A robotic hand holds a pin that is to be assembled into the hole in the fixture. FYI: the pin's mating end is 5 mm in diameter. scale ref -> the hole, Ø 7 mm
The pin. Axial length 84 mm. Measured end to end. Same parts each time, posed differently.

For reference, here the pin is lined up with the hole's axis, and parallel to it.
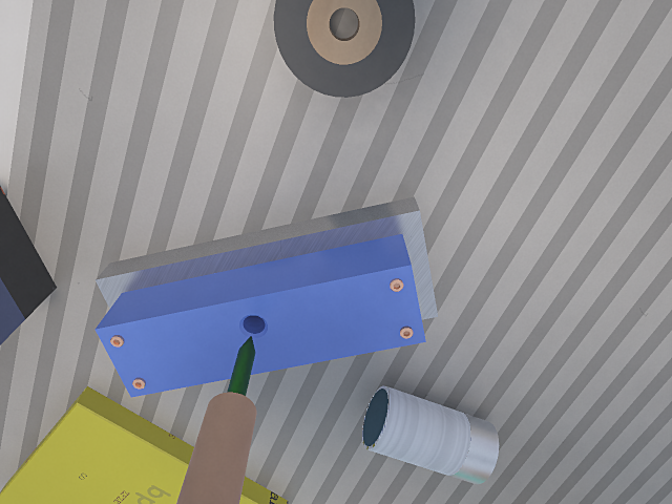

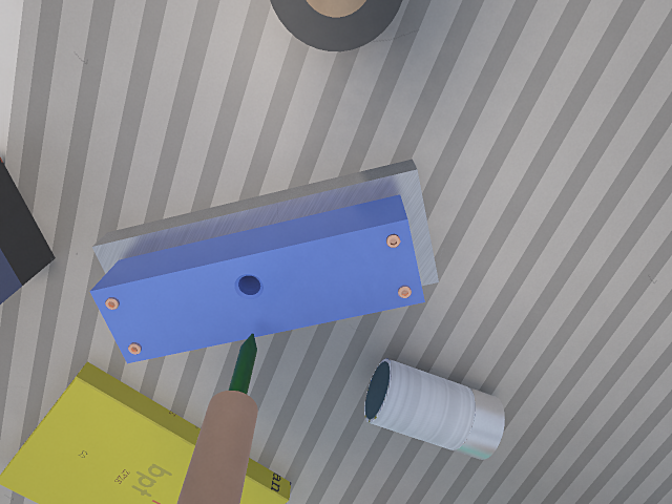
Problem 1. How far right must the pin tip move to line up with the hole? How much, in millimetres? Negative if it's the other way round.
-5
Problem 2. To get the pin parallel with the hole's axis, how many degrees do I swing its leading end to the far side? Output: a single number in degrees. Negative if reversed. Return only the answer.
+2
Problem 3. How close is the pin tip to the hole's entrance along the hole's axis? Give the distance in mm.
9 mm

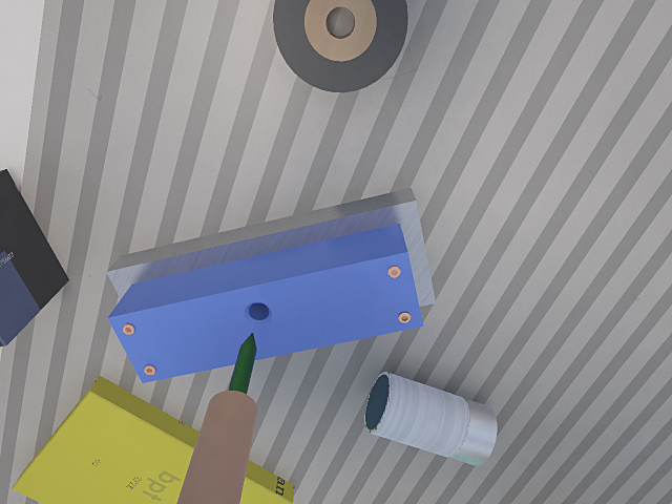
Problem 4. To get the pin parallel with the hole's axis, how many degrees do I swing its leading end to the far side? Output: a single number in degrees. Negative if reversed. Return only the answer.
+1
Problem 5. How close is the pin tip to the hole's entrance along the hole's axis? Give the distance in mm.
14 mm

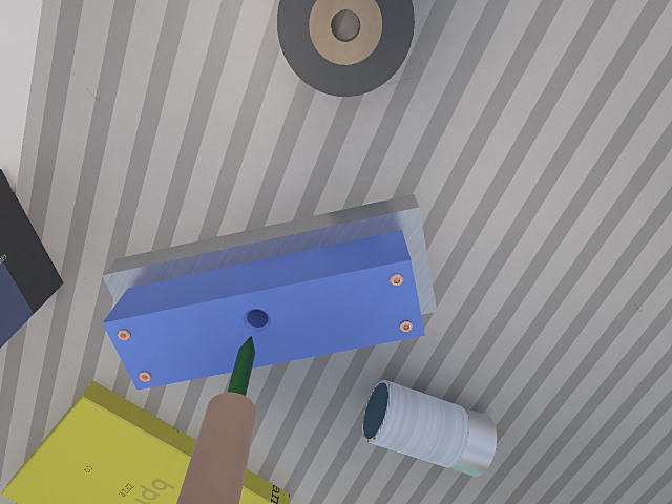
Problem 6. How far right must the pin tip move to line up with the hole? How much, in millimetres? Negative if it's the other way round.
+1
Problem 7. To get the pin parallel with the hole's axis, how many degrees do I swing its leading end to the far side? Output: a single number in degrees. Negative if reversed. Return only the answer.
0
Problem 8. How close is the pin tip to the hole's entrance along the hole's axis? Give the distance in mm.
10 mm

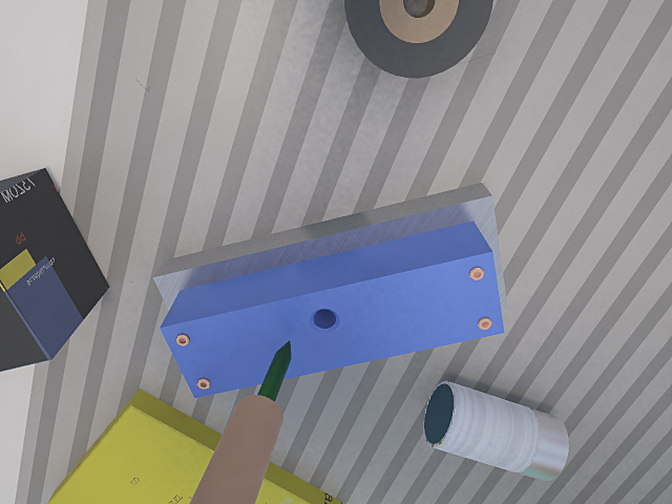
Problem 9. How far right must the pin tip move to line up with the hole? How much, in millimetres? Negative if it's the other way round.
+10
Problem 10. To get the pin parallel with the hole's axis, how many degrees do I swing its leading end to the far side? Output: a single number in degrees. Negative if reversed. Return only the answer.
0
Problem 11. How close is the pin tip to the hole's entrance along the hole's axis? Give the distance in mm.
2 mm
